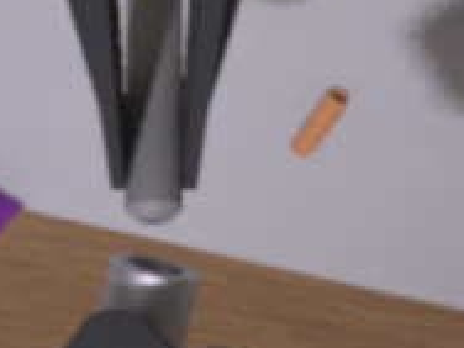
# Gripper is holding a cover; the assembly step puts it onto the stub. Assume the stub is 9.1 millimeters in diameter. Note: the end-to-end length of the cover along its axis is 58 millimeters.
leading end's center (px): [156, 265]
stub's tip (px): [153, 220]
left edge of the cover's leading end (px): [111, 255]
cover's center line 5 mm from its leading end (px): [149, 296]
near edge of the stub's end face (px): [153, 215]
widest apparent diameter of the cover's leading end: 92 px
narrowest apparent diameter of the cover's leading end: 18 px
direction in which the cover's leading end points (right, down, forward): [0.22, -0.94, -0.27]
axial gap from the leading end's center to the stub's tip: 7.4 mm
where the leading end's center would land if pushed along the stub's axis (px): [156, 219]
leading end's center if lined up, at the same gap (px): [153, 266]

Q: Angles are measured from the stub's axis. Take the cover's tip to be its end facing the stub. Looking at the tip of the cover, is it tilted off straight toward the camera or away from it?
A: Toward

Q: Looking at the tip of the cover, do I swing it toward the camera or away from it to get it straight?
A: Away

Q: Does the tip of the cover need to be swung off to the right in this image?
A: No.

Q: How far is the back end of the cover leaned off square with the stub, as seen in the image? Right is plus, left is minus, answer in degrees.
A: -12.7°

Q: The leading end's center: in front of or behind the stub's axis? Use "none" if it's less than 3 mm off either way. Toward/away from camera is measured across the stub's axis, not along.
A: none
